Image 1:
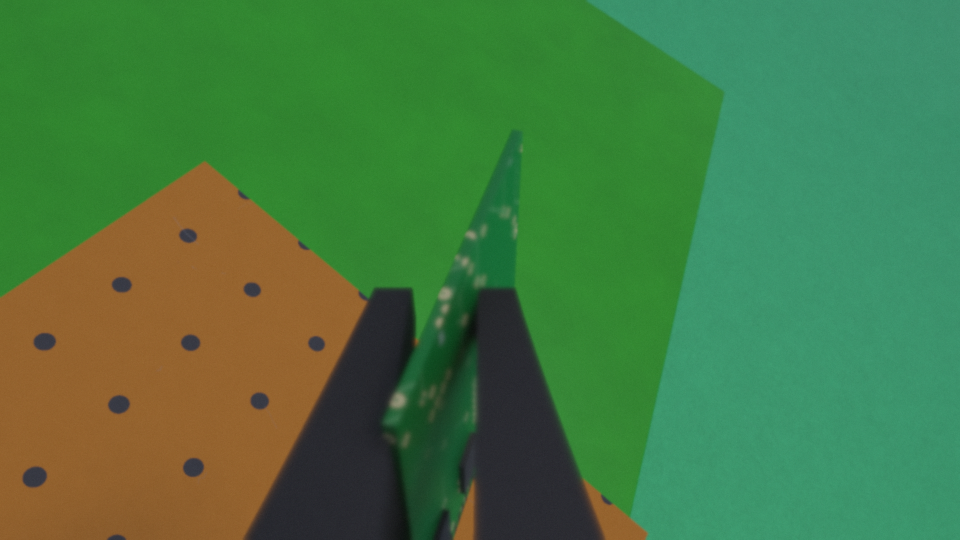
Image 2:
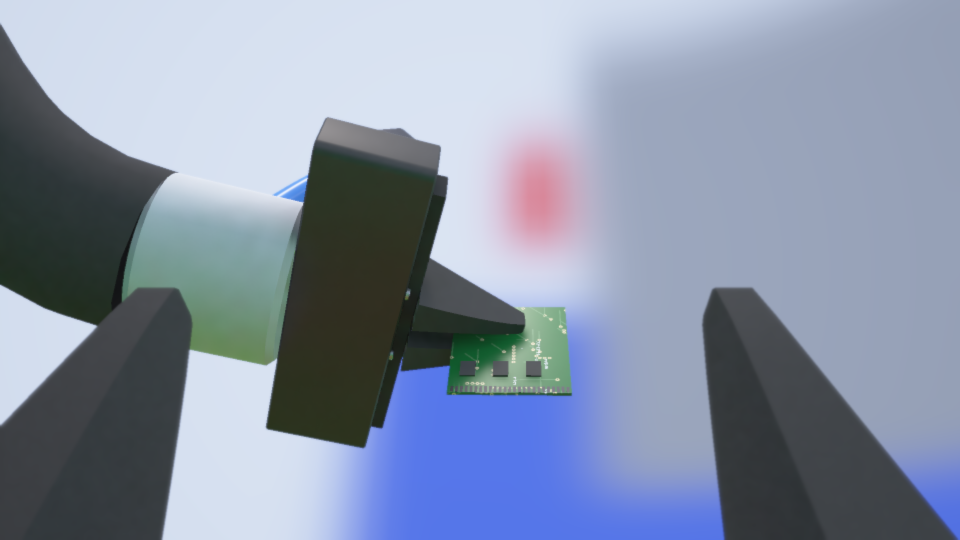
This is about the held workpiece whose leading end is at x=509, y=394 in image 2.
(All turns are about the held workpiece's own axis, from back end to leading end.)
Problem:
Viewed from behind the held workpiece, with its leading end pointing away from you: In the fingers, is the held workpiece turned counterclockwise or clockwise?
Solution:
clockwise
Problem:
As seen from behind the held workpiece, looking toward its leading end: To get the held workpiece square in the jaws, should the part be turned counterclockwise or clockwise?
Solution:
counterclockwise
